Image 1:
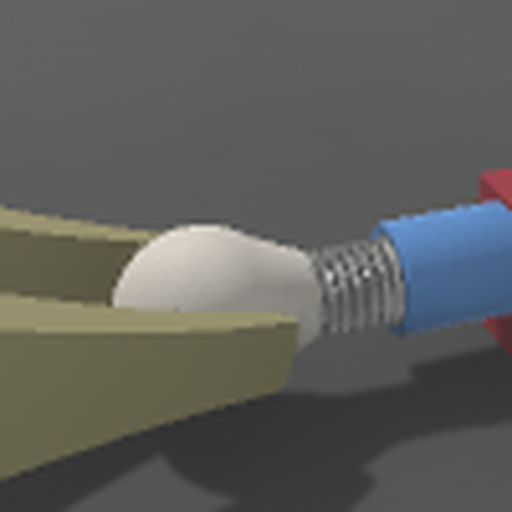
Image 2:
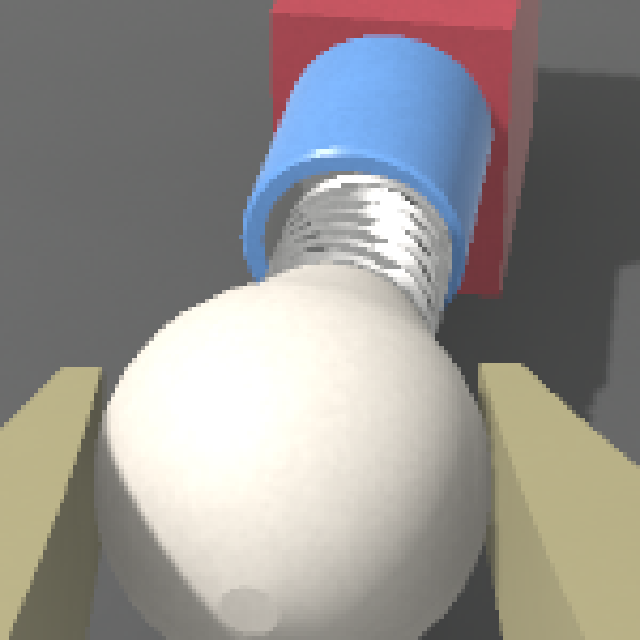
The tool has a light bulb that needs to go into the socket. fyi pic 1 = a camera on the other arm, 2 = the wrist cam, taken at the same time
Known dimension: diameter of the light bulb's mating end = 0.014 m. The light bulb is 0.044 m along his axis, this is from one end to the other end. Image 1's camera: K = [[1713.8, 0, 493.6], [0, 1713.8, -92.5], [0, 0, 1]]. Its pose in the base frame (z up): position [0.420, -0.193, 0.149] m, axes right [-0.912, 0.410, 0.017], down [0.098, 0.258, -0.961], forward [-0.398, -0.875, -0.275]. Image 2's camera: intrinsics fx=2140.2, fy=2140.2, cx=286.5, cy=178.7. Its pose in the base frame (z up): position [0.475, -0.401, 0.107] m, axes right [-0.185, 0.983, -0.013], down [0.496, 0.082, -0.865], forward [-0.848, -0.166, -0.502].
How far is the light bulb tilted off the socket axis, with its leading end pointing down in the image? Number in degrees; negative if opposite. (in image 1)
1
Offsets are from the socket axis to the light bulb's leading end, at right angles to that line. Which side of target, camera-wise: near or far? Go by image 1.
Near.
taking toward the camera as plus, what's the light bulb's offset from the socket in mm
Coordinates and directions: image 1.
+1.6 mm
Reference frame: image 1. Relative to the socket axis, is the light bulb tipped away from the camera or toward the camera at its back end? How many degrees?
away, 1°
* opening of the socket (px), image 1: [388, 279]
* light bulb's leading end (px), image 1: [389, 279]
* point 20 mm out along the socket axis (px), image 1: [267, 303]
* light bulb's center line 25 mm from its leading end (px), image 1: [235, 308]
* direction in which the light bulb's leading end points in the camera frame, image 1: [0.92, -0.09, 0.38]
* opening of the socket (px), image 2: [352, 249]
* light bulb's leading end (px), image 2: [369, 244]
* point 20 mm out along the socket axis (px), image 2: [308, 395]
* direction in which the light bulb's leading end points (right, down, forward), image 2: [0.20, -0.49, 0.84]
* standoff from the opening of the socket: 0.3 mm
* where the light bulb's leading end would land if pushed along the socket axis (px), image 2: [370, 243]
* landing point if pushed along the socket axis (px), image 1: [391, 279]
